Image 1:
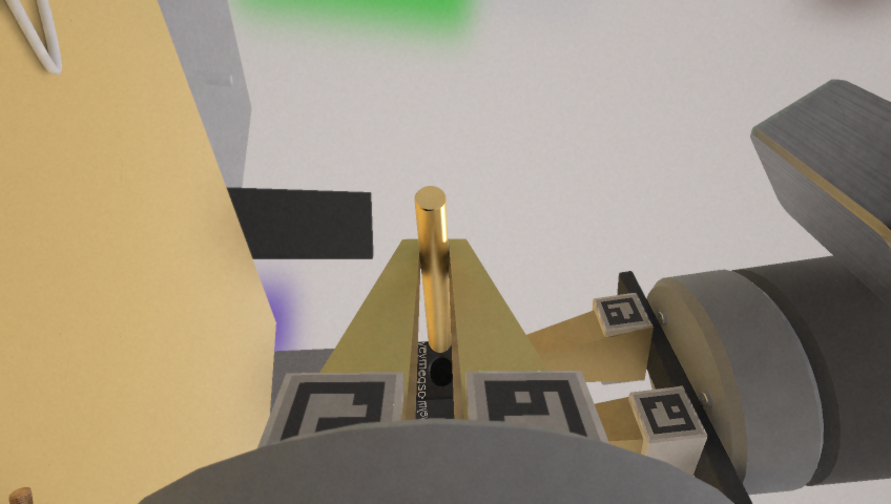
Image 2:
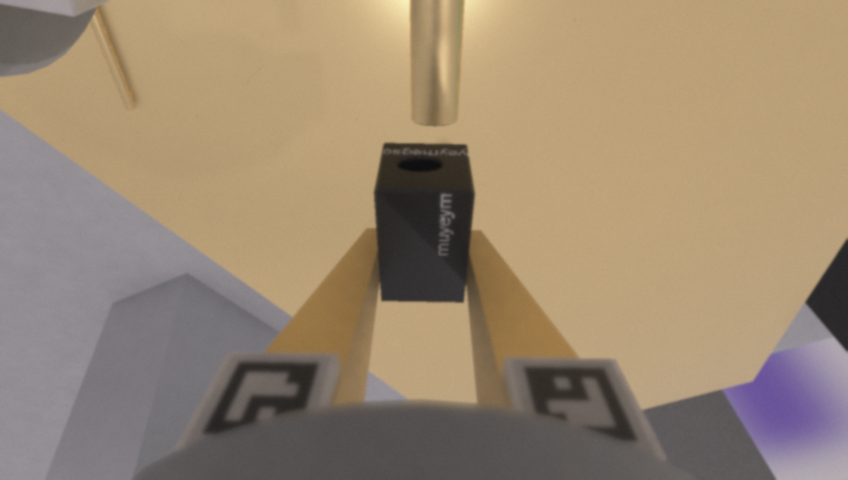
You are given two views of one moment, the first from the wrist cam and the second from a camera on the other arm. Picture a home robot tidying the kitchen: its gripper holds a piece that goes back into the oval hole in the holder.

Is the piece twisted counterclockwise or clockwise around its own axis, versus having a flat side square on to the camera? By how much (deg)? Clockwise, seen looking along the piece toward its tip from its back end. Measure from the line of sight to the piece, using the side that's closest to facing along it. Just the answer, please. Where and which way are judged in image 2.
3° counterclockwise
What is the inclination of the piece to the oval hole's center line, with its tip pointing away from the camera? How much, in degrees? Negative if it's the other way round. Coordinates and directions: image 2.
1
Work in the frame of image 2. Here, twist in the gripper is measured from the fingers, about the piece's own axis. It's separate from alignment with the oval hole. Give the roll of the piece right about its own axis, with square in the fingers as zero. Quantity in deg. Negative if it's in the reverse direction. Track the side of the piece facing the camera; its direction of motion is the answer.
2
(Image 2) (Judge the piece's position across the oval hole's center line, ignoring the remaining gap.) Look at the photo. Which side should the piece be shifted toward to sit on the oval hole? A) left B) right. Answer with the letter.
A
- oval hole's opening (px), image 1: (441, 370)
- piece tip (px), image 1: (440, 339)
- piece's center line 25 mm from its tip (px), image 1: (436, 284)
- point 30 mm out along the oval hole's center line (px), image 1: (436, 309)
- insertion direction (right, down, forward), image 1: [0.05, 0.77, 0.63]
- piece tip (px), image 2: (434, 120)
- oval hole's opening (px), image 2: (419, 163)
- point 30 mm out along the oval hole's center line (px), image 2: (420, 40)
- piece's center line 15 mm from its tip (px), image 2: (436, 55)
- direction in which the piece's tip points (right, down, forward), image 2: [0.00, 0.78, 0.63]
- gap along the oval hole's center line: 12.0 mm
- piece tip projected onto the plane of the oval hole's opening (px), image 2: (433, 164)
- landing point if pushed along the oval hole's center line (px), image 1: (442, 361)
